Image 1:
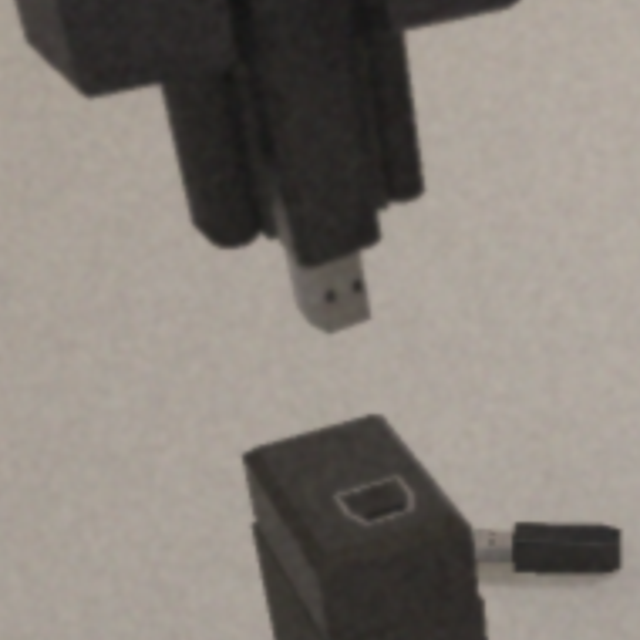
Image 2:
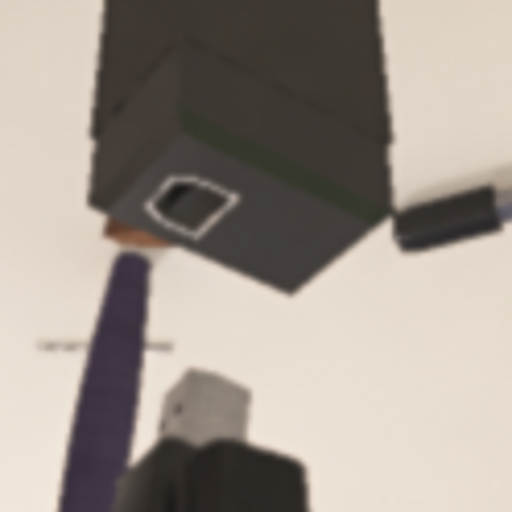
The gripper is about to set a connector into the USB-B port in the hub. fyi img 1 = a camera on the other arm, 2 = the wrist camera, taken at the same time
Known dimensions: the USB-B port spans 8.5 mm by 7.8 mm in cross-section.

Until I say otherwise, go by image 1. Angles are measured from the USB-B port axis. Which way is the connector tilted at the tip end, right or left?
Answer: Right

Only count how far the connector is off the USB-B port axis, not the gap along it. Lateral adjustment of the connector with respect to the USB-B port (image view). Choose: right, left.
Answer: Right

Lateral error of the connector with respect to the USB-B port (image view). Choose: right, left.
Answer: Left

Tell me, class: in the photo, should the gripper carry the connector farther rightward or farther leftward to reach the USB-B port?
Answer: It should carry it farther rightward.

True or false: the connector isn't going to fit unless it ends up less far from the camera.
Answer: True

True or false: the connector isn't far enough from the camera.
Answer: False

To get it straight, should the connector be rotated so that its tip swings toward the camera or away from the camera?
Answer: Toward the camera
